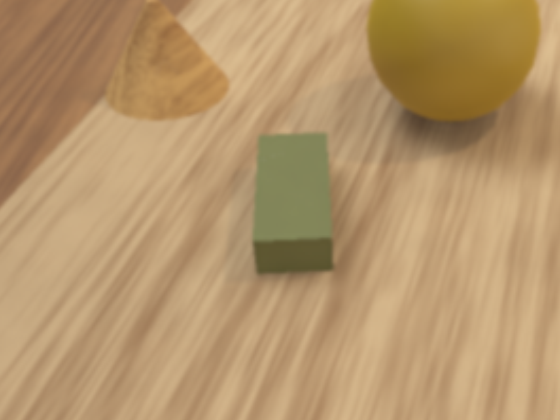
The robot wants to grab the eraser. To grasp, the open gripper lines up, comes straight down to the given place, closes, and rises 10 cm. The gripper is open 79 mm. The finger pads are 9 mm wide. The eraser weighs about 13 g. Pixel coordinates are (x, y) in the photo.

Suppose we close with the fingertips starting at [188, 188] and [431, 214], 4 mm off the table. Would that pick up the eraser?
Yes.
